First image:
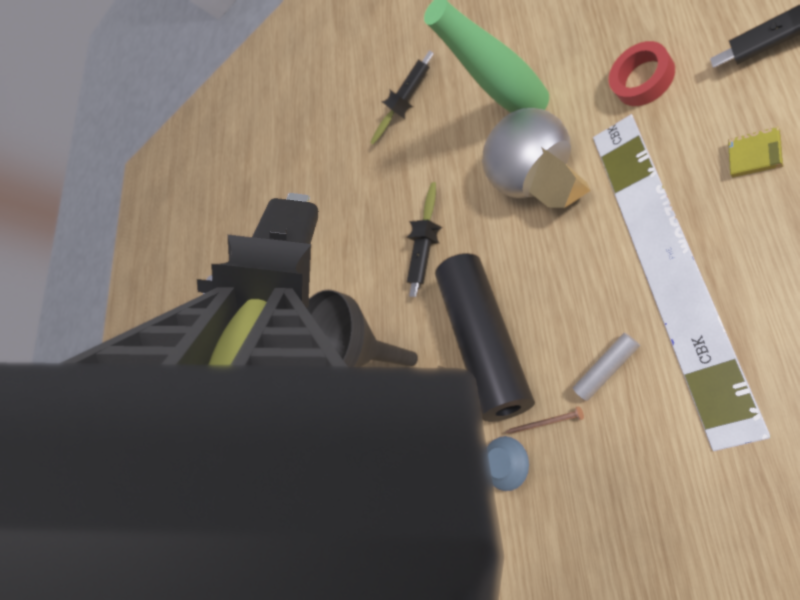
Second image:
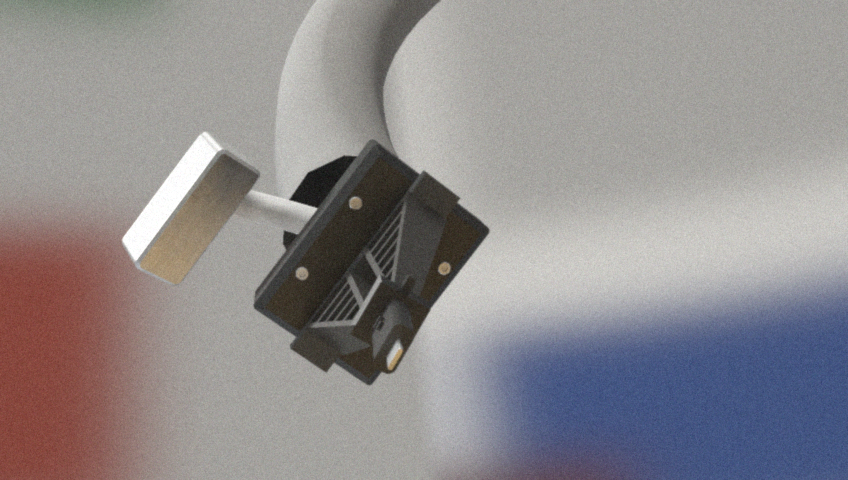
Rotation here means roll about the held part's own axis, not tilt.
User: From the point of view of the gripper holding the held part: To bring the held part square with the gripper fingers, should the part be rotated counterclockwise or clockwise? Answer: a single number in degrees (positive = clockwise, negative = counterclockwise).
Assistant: -7
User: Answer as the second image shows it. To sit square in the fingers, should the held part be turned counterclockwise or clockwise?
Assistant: clockwise
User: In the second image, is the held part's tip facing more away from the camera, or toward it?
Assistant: toward
